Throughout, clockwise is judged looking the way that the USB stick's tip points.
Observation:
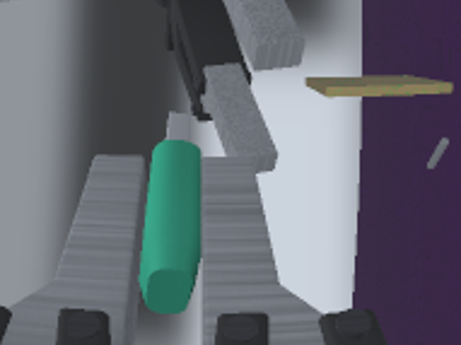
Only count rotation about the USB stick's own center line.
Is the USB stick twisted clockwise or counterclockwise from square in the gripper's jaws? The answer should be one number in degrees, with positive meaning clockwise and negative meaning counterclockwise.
8
